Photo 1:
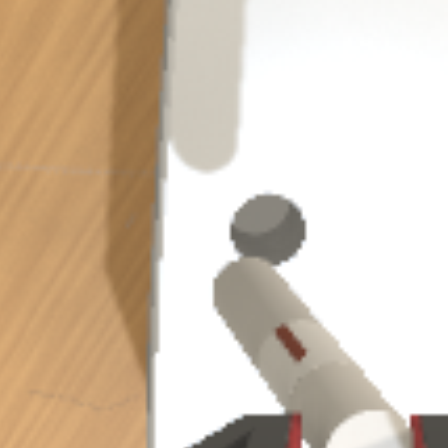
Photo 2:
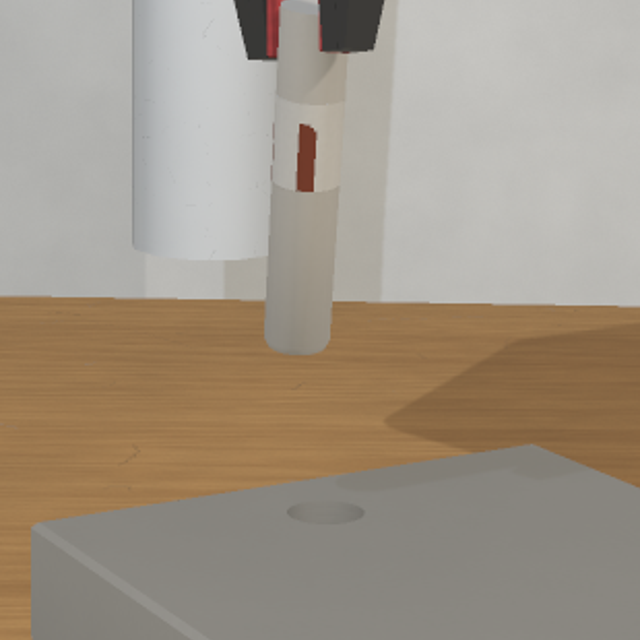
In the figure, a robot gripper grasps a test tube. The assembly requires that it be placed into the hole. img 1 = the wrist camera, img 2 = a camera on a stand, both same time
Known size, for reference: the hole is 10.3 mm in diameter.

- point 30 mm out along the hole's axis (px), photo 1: [291, 288]
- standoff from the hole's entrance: 22.3 mm
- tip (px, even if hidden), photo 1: [244, 288]
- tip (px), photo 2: [296, 343]
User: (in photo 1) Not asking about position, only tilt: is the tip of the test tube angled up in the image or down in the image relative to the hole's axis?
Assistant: up
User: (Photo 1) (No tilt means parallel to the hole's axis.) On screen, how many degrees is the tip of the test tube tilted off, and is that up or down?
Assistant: 5°, up
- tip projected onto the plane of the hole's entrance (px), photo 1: [232, 245]
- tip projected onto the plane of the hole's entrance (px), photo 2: [293, 505]
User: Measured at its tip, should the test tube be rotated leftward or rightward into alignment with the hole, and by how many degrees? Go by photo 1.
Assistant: Rightward, 10°
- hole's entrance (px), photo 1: [268, 230]
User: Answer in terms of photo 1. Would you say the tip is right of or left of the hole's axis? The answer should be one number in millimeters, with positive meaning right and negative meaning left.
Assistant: -4.9
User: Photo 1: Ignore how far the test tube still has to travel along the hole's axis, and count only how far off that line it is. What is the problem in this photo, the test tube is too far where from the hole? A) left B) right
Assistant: A
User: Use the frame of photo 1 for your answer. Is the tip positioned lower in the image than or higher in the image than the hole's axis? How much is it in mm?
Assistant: 1.8 mm lower
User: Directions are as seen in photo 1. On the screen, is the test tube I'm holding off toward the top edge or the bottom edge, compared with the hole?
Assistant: bottom
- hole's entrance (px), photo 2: [325, 512]
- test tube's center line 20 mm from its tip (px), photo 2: [304, 200]
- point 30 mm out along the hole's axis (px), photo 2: [330, 291]
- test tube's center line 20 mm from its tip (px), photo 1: [291, 349]
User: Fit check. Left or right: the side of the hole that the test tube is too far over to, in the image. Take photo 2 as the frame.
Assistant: Left
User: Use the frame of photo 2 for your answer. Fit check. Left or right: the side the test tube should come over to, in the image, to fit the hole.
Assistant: Right
